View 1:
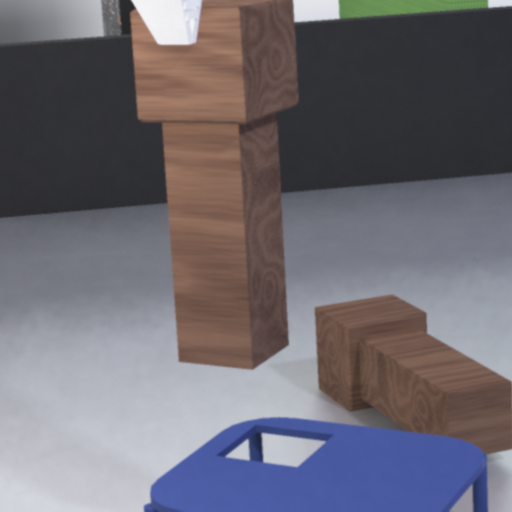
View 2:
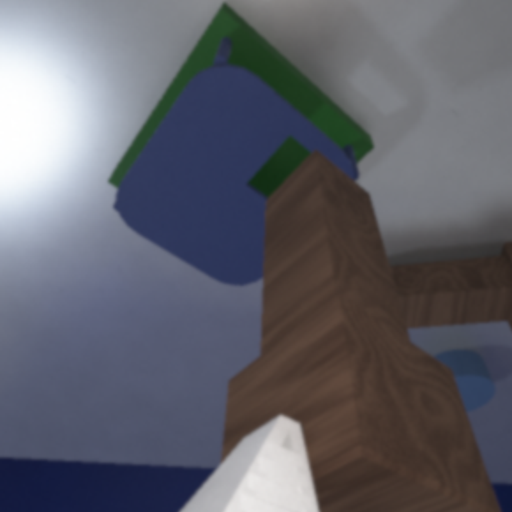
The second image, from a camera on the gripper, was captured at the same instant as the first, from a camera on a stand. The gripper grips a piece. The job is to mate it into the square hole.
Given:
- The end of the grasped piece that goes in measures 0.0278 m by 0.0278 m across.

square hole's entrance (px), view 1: [275, 445]
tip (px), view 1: [234, 353]
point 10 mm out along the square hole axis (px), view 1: [274, 417]
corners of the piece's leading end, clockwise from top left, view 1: [178, 362], [217, 338], [289, 345], [252, 369]
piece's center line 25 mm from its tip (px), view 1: [230, 282]
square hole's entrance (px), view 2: [293, 180]
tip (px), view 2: [317, 197]
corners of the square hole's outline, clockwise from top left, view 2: [289, 134], [341, 177], [295, 221], [245, 184]
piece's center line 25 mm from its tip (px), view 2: [321, 236]
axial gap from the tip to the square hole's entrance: 31.5 mm
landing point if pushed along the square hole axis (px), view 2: [313, 158]
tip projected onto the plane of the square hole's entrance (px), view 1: [240, 440]
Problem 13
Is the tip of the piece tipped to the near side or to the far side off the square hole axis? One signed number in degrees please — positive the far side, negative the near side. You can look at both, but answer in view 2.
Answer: -0.2
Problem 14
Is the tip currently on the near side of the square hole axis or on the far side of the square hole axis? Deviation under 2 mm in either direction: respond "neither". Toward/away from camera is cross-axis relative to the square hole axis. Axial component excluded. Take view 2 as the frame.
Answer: near side
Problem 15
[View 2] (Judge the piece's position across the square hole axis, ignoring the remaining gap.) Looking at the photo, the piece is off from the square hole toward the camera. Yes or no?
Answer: Yes
